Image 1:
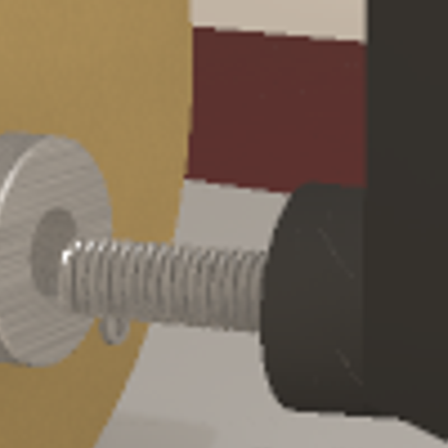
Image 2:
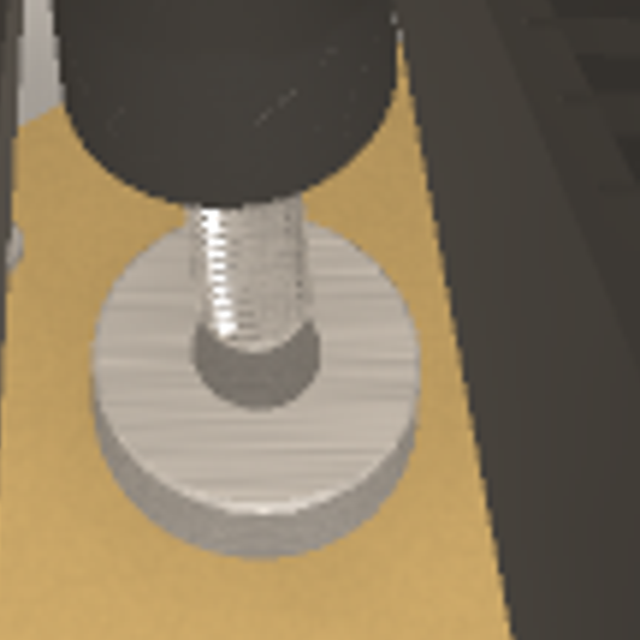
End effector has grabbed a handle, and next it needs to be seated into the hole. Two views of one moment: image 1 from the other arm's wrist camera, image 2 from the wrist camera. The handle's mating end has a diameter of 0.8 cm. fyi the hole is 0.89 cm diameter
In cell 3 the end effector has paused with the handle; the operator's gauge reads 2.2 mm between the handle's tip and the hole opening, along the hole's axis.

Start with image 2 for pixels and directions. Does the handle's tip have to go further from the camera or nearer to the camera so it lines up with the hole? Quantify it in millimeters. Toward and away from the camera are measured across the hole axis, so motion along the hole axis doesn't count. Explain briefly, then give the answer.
Image 2: leading end at (254, 302), hole at (256, 349)
Image 1: leading end at (74, 275), hole at (55, 252)
Let g be the gap along the axis, d the offset away from image 2's camera, and s the offset to the right in image 2
s ≈ -0.2 mm
In image 2 it looks 2.9 mm out along the axis: 0.57 g + 0.82 d = 2.9
In image 1 it looks 2.1 mm out along the axis: 0.85 g + 0.09 d - 0.52 s = 2.1
Solving: g = 2.1 mm, d = 2.1 mm
So: 2.1 mm nearer
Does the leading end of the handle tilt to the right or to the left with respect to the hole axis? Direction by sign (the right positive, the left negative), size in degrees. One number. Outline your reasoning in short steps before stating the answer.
Leading end at (254, 302)
20 mm back along its center line: (233, 104)
If it were straight, that would be at (262, 102)
The difference has a component of 28.3 px to the left
At about 15.55 px/mm, that's 28.3 / 15.55 = 1.8 mm
Its back end leans asin(1.8 / 20) = 5° that way, so its leading end points to the right
So: 5
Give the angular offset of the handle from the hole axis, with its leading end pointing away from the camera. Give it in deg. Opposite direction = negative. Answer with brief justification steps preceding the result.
If it were straight, the handle would be seen about 36° from end-on
It's seen about 36° from end-on
Its back end leans 36 - 36 = 0°
So: 0
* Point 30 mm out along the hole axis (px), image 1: (333, 285)
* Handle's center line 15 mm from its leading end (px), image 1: (216, 288)
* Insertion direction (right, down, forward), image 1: [-0.89, -0.11, 0.44]
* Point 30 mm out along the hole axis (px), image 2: (267, 42)
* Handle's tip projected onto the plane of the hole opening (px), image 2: (254, 322)
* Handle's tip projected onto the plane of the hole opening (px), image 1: (56, 273)
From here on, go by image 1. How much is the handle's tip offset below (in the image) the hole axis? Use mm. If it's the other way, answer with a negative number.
1.9
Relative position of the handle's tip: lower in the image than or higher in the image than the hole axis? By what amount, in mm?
1.9 mm lower
